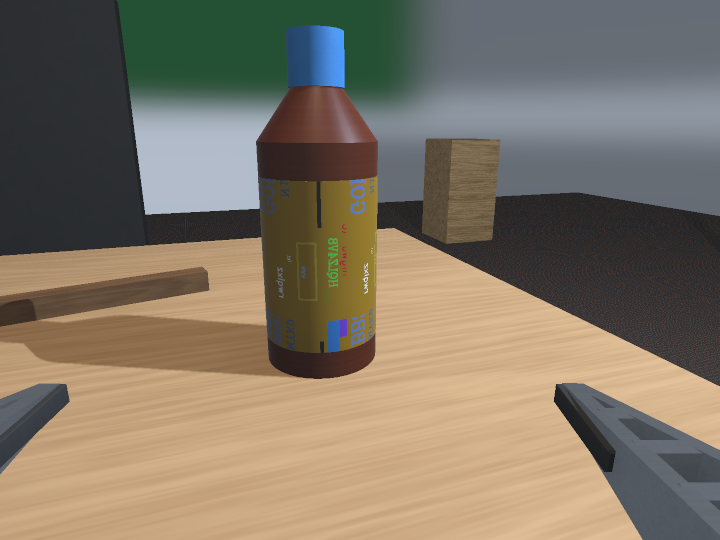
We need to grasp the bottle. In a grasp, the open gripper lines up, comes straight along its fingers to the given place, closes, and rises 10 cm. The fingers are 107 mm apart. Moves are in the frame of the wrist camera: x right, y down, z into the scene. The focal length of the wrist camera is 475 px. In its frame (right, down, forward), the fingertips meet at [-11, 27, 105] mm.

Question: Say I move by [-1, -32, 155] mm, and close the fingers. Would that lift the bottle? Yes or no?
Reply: Yes

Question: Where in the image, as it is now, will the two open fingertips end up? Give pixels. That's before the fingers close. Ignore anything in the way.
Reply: [241, 260] and [436, 260]

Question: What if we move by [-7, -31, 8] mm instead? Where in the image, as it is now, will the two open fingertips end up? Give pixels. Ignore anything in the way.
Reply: [59, 254] and [508, 255]

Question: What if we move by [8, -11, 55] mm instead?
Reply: [194, 318] and [512, 319]

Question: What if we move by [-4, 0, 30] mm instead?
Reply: [121, 364] and [497, 364]

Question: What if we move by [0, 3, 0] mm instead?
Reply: [69, 408] and [554, 407]

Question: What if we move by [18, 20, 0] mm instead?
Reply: [150, 483] and [634, 483]
